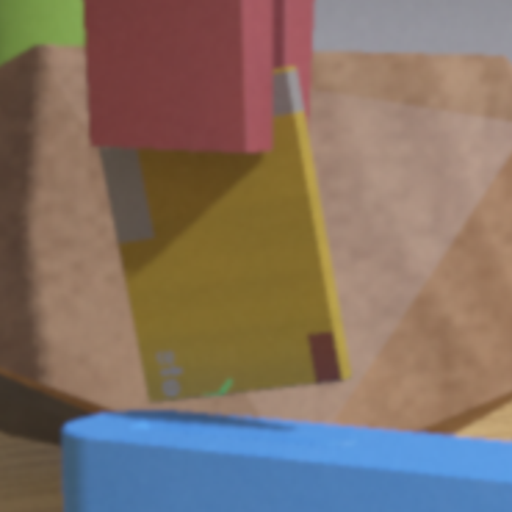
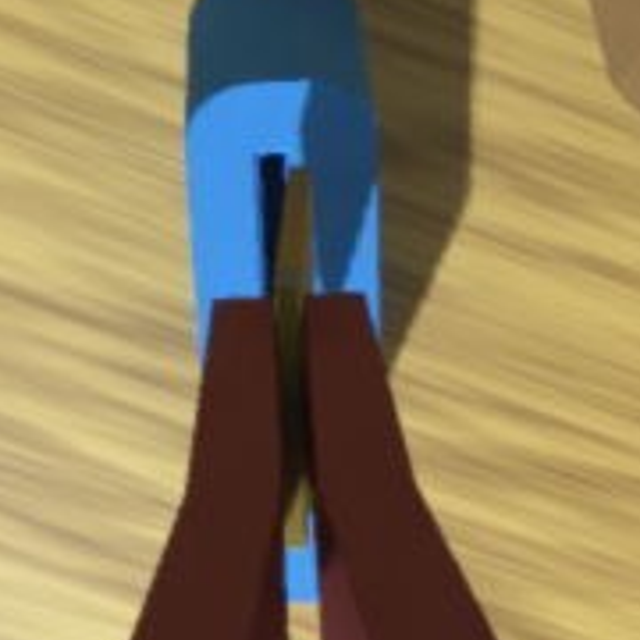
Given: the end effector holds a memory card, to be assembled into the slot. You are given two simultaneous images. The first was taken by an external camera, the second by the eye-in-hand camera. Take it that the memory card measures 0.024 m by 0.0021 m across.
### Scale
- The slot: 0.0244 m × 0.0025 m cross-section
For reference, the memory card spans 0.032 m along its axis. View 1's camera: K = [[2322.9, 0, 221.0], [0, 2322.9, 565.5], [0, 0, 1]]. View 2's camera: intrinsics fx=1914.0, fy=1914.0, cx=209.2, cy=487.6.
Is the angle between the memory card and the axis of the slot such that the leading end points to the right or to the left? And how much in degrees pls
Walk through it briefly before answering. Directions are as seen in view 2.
Leading end at (303, 283)
30 mm back along its center line: (292, 412)
If it were straight, that would be at (317, 465)
The difference has a component of 22.1 px to the left
At about 11.92 px/mm, that's 22.1 / 11.92 = 1.9 mm
Its rear end leans asin(1.9 / 30) = 4° that way, so its leading end points to the right
So: 4° right
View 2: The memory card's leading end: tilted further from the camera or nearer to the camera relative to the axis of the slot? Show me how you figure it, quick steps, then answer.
Leading end at (303, 283)
30 mm back along its center line: (292, 412)
If it were straight, that would be at (317, 465)
The difference has a component of 51.2 px nearer to the camera
At about 9.69 px/mm, that's 51.2 / 9.69 = 5.3 mm
Its rear end leans asin(5.3 / 30) = 10° that way, so its leading end points further from the camera
So: Further
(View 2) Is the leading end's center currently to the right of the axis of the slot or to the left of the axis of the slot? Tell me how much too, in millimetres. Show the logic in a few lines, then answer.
Leading end at (303, 283), slot at (277, 267)
Gap along the axis ≈ 4.2 mm
Pushed straight in, it lands at (302, 261)
Its miss has a component of 25.5 px to the right
Scale that way ≈ 10.1 px/mm
Offset = 25.5 / 10.1 = 2.5 mm
So: 2.5 mm right
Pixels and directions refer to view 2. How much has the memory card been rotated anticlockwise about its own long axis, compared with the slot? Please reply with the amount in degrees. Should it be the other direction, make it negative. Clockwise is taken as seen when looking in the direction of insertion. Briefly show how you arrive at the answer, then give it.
Across its leading end, its midline runs from (293, 283) to (314, 283)
Matched to the slot, that would run from (293, 283) to (314, 283)
So it's rolled about 0°
So: 0
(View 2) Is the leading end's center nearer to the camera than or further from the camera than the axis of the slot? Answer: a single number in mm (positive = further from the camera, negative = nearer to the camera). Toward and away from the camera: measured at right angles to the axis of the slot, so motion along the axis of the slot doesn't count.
-0.5
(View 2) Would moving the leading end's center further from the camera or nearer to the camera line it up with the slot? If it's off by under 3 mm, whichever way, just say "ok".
ok
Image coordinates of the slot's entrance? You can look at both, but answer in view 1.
(240, 434)
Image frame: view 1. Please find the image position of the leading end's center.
(248, 391)
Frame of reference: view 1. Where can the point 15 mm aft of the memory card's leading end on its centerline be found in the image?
(221, 250)
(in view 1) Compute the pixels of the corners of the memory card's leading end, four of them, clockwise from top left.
(149, 403), (159, 399), (352, 377), (343, 381)
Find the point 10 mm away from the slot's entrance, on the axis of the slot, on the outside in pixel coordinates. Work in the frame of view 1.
(240, 339)
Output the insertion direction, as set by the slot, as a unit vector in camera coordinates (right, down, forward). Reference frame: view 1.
[0.00, 0.97, 0.23]
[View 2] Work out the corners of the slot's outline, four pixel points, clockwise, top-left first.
(259, 157), (285, 155), (293, 369), (269, 370)
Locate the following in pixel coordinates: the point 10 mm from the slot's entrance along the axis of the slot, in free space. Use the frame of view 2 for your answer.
(279, 320)
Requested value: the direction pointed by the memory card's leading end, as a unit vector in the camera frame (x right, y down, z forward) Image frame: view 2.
[0.08, -0.45, 0.89]
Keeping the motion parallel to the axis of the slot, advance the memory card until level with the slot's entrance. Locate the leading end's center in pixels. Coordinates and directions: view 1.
(248, 430)
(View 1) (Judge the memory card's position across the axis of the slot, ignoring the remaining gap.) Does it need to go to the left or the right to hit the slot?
left
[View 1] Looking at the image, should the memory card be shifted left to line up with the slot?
Yes
